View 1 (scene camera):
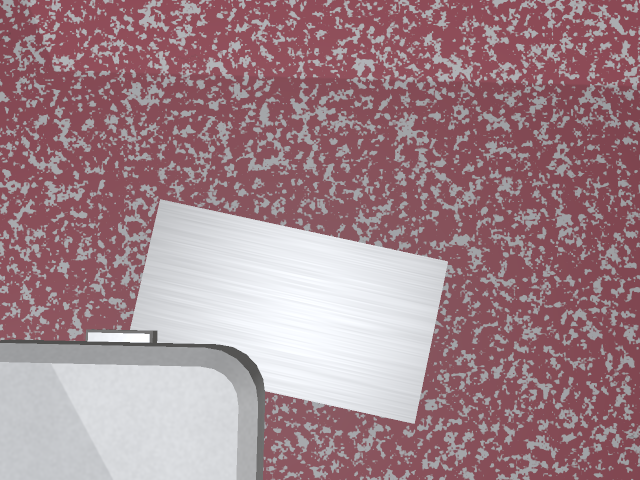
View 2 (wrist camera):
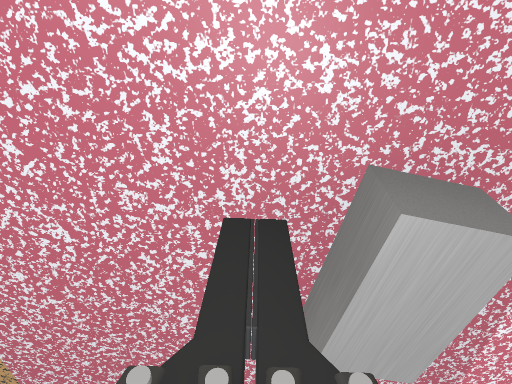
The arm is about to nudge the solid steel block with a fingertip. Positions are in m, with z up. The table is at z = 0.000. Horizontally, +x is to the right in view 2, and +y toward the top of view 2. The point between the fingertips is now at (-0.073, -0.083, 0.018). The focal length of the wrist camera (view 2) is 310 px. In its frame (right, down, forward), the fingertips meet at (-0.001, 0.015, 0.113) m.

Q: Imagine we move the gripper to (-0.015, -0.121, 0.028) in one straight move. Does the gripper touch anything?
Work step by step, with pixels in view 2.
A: Path of the gripper's tip: (254, 233) to (398, 324)
Height above the table: 0.018 m to 0.028 m
After 0.028 m, a finger hits the solid steel block at (349, 306).
Answer: Yes

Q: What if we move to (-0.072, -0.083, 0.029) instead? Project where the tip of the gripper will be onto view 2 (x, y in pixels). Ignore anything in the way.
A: (258, 252)

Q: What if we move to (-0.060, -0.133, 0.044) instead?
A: (287, 380)

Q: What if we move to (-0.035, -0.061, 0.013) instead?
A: (367, 174)
